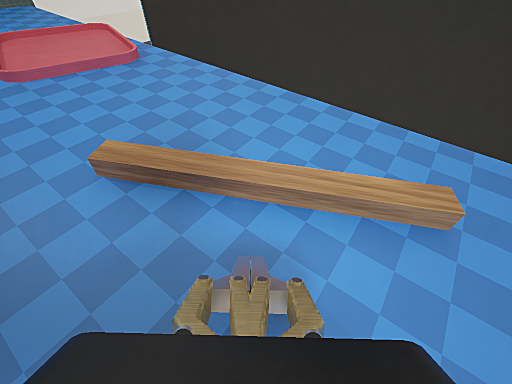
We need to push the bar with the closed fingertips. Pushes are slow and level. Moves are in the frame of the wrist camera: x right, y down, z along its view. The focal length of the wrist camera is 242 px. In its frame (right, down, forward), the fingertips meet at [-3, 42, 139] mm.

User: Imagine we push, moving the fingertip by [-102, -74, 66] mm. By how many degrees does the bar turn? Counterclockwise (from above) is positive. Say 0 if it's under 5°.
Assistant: -9
